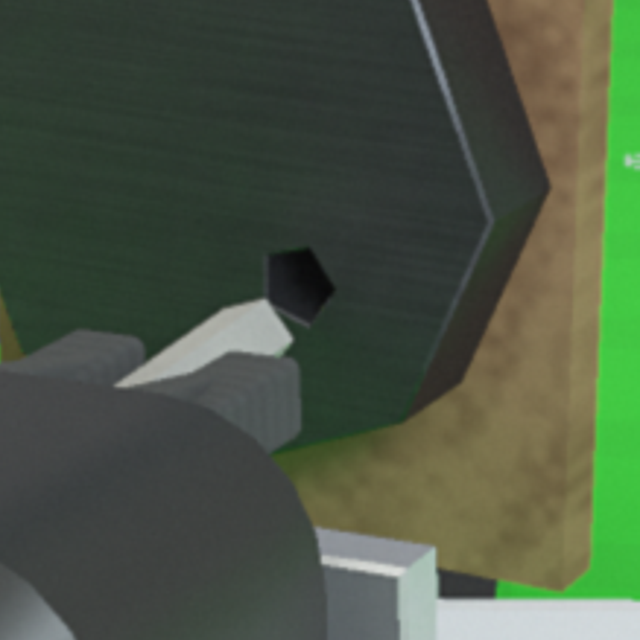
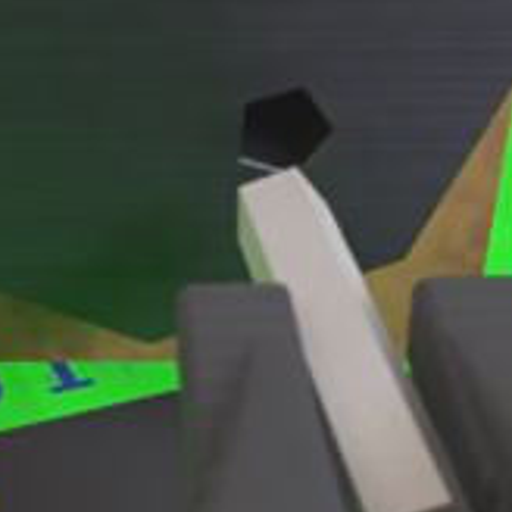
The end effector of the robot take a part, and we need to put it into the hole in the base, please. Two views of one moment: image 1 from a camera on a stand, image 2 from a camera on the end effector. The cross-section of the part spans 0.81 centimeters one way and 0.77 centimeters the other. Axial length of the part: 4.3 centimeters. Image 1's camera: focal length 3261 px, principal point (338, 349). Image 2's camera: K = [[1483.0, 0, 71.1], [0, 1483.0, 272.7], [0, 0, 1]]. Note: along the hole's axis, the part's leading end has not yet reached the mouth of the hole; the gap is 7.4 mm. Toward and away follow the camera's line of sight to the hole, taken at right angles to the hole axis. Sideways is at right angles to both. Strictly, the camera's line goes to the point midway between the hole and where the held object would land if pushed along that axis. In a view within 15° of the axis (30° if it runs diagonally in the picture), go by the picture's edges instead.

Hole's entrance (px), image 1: (296, 284)
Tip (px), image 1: (254, 335)
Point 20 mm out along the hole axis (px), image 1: (204, 337)
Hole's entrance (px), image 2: (283, 132)
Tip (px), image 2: (278, 209)
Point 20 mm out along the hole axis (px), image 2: (314, 249)
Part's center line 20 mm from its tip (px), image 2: (334, 341)
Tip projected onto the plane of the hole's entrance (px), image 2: (268, 169)
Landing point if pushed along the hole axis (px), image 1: (288, 316)

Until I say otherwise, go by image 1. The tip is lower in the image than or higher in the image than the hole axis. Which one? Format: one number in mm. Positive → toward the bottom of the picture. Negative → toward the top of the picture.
+2

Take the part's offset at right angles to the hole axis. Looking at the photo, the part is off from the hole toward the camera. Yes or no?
No

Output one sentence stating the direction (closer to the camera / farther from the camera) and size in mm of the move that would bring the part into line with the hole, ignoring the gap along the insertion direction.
Move it 3 mm closer to the camera.

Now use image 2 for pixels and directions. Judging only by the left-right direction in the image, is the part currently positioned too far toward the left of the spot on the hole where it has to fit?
Yes

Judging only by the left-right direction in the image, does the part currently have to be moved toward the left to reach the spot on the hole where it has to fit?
No
